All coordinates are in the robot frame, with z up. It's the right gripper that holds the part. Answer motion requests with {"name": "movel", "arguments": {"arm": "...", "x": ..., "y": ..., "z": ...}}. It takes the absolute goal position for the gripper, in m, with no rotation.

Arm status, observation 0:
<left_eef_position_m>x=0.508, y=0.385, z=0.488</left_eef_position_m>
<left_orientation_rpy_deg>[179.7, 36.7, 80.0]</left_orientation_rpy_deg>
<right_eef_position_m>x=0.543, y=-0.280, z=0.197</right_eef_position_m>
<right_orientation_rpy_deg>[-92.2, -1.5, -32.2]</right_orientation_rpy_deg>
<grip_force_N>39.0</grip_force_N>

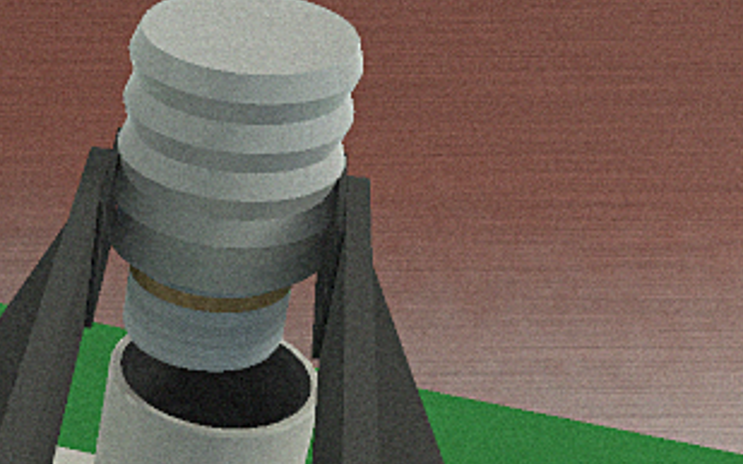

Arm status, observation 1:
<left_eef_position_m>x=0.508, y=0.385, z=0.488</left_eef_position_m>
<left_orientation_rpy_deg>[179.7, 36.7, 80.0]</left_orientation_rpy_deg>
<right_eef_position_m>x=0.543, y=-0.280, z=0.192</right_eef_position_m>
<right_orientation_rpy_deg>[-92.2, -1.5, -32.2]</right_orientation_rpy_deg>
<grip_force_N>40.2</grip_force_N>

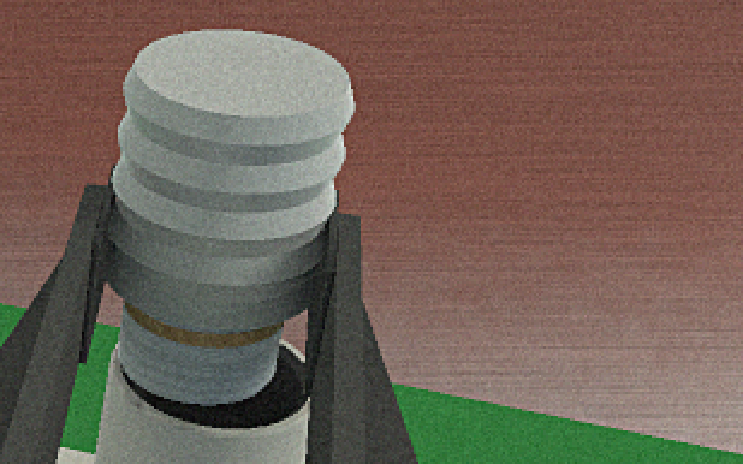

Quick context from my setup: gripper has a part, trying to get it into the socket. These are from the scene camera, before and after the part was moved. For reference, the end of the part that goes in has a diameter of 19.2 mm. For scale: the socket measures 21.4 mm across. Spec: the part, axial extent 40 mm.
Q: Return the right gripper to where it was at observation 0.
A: {"name": "movel", "arguments": {"arm": "right", "x": 0.543, "y": -0.280, "z": 0.197}}
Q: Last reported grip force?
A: 40.2 N
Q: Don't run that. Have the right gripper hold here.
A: {"name": "movel", "arguments": {"arm": "right", "x": 0.543, "y": -0.280, "z": 0.192}}
